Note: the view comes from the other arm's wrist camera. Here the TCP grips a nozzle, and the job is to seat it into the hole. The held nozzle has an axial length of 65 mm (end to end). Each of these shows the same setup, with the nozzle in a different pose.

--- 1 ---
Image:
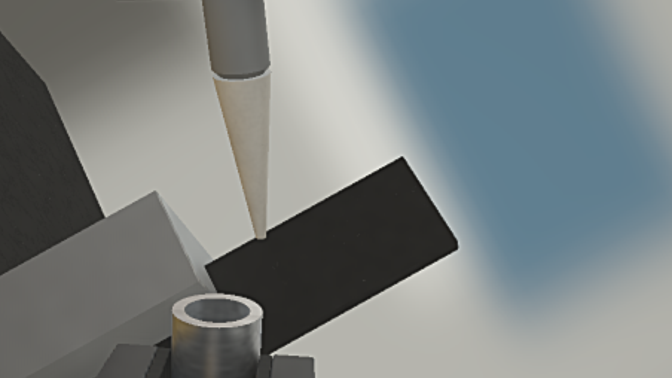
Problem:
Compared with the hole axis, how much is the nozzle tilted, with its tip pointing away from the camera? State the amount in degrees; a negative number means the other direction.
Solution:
7

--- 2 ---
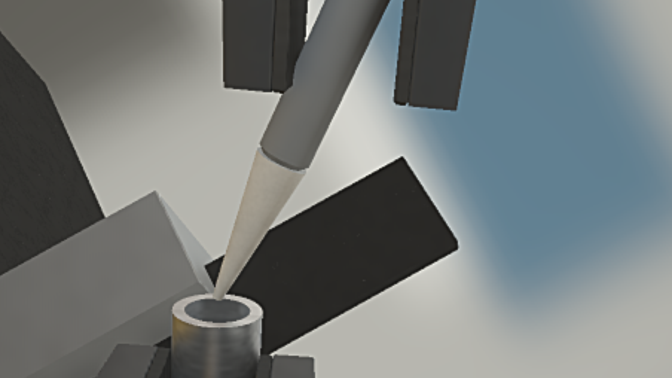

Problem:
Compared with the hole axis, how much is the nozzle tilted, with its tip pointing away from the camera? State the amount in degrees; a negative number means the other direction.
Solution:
4

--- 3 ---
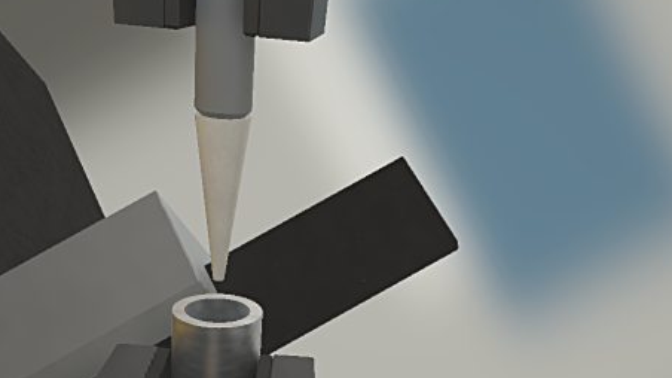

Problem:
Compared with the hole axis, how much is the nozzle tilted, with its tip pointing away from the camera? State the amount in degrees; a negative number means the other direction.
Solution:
0

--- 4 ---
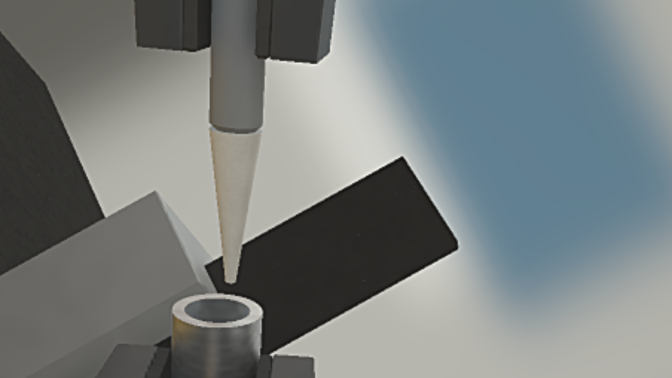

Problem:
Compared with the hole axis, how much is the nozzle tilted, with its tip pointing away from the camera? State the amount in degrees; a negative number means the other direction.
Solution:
0

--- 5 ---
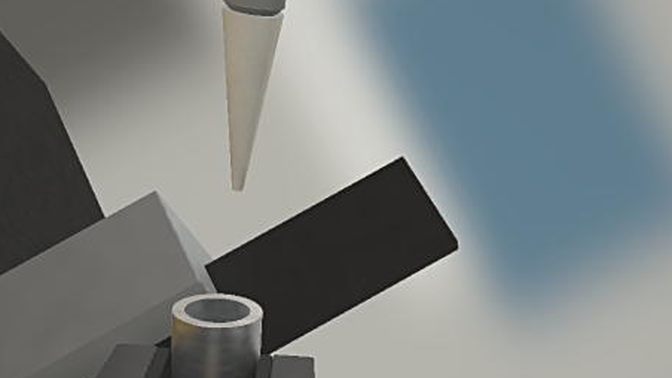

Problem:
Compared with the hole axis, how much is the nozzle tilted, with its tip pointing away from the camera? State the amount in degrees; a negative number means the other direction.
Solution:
7

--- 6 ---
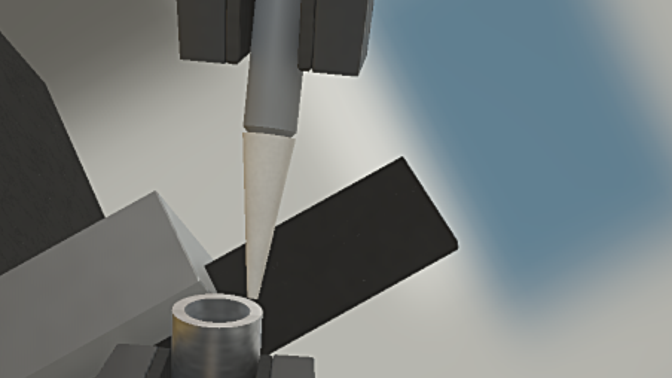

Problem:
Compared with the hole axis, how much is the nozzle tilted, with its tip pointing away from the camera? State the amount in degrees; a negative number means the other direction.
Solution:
-14

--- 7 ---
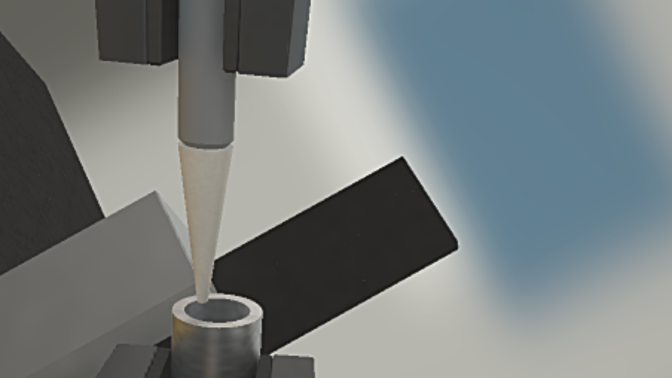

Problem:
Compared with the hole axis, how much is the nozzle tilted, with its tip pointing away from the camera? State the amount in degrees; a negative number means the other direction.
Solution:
0
